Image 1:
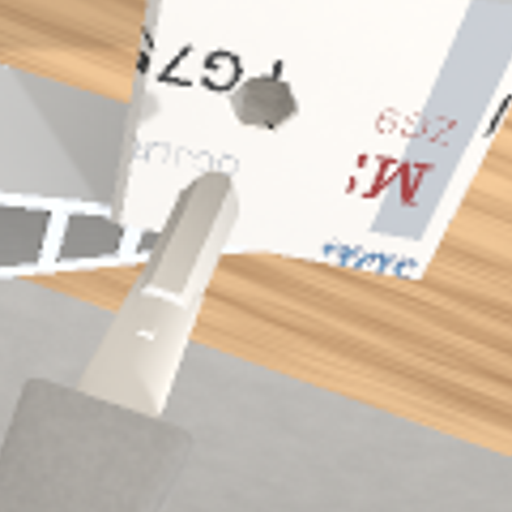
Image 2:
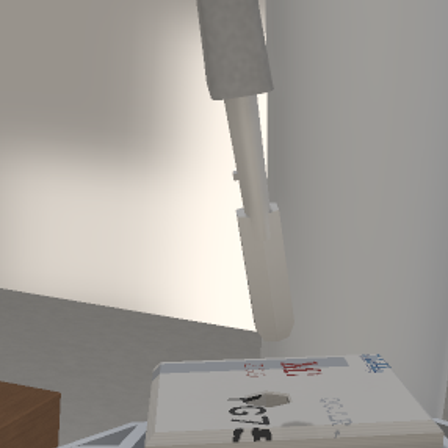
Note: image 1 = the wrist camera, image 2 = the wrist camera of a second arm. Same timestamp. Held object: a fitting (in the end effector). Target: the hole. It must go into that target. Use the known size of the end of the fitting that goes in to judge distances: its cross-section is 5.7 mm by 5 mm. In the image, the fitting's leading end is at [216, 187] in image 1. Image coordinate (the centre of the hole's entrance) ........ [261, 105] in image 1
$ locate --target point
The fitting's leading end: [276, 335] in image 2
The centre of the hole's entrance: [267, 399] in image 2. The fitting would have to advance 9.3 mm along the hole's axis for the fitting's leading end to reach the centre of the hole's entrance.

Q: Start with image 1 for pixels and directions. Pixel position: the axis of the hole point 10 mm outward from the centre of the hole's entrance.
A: [245, 190]
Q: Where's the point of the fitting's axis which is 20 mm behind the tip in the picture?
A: [147, 337]
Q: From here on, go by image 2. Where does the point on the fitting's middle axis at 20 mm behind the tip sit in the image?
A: [253, 182]
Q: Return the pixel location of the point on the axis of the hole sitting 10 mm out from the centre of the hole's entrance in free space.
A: [266, 326]
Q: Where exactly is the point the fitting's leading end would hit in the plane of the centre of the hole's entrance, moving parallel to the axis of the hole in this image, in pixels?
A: [276, 404]
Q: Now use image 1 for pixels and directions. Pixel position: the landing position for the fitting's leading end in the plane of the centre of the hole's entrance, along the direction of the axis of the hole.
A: [233, 108]
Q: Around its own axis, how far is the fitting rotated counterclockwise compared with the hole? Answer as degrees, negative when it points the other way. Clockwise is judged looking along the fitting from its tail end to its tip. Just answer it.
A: 0
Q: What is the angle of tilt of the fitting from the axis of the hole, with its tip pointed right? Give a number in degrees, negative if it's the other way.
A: +9
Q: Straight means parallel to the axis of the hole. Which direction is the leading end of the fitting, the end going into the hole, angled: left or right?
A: right
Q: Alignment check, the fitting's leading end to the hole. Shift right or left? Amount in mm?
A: 3 mm right
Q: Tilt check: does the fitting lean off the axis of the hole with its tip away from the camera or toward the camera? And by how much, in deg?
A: 9° away
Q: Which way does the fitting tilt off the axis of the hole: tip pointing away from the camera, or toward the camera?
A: Away
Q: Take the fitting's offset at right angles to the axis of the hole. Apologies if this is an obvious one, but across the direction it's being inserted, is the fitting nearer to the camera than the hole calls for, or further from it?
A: further
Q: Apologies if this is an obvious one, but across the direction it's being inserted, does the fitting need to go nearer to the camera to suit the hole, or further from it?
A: nearer
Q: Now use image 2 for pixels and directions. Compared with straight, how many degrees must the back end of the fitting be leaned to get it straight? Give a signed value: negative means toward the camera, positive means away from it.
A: +10°
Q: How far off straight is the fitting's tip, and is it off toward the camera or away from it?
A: 10°, away from the camera
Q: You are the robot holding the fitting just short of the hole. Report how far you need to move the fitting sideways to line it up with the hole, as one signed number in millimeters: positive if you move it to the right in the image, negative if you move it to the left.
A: -1 mm
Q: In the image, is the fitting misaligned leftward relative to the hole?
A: No
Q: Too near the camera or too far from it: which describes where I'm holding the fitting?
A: Too near the camera.
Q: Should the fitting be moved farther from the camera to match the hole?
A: Yes
